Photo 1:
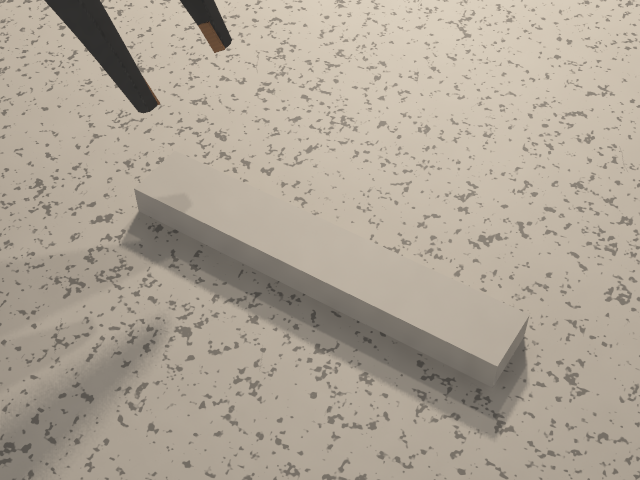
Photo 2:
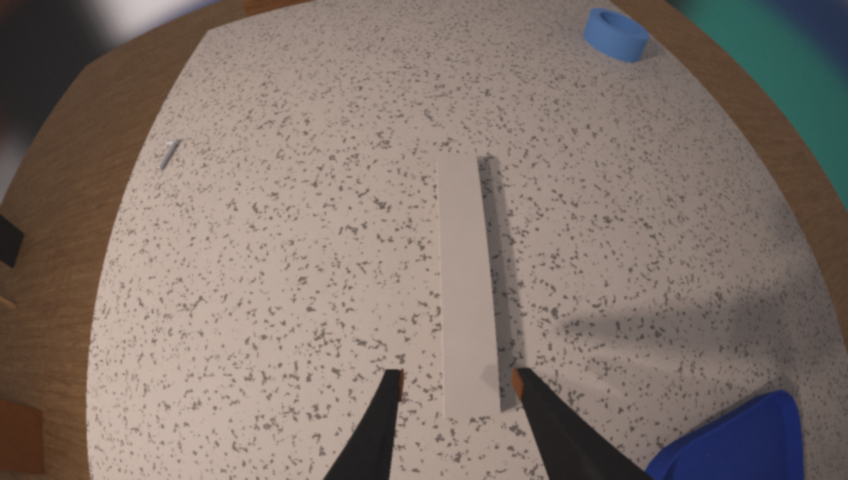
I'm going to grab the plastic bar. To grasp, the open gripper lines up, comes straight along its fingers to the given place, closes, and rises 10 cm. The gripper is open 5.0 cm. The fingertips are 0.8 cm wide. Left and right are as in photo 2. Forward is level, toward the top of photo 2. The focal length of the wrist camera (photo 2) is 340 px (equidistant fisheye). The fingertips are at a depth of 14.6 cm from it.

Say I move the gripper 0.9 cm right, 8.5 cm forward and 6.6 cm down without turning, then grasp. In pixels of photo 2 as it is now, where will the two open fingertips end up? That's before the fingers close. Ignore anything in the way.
(424, 267) and (492, 267)

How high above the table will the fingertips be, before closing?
1.4 cm

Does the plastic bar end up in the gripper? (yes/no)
yes
